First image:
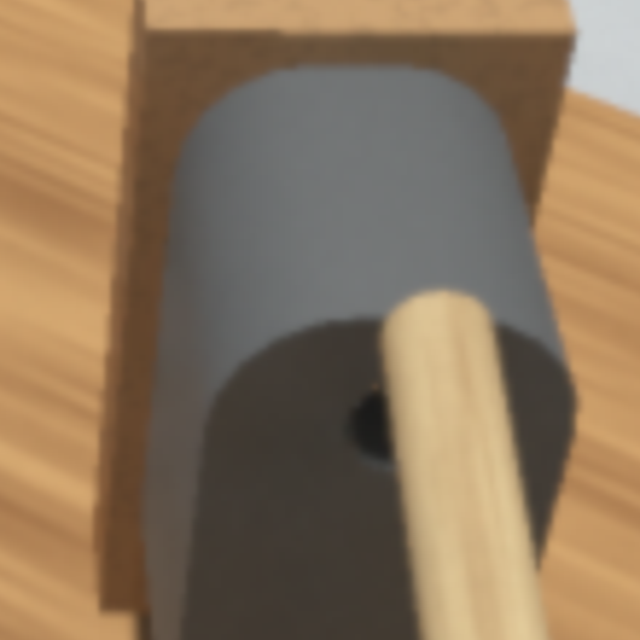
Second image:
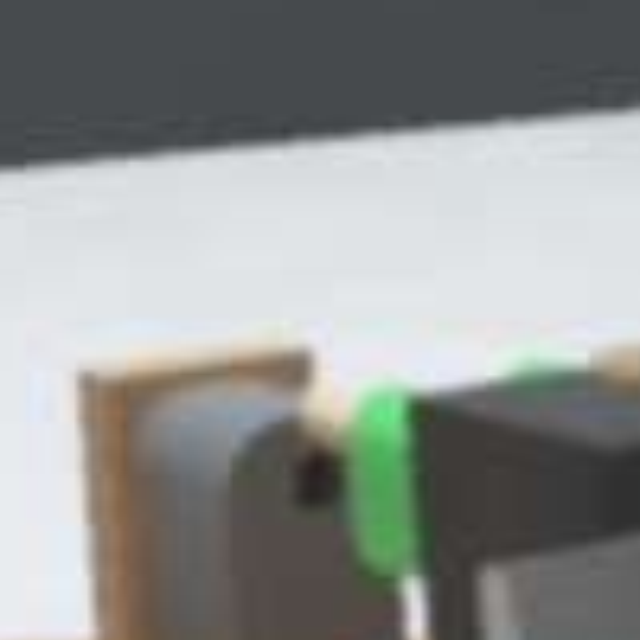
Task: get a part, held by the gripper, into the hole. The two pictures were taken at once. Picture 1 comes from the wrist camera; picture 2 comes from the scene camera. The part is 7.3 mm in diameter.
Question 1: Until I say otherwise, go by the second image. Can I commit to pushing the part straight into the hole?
Not yet. Move the part 9 mm toward the bottom of the picture and 4 mm further from the camera. Then push it straight in.
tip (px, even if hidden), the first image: (435, 326)
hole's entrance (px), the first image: (404, 425)
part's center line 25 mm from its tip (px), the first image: (477, 597)
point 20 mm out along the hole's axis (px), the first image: (446, 630)
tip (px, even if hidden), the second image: (321, 411)
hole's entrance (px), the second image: (319, 483)
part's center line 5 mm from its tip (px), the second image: (337, 417)
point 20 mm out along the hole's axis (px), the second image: (388, 506)
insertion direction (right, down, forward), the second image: [-0.41, -0.01, 0.91]
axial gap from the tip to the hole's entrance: 1 mm
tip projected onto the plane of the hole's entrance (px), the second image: (317, 410)
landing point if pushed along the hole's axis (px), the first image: (432, 315)
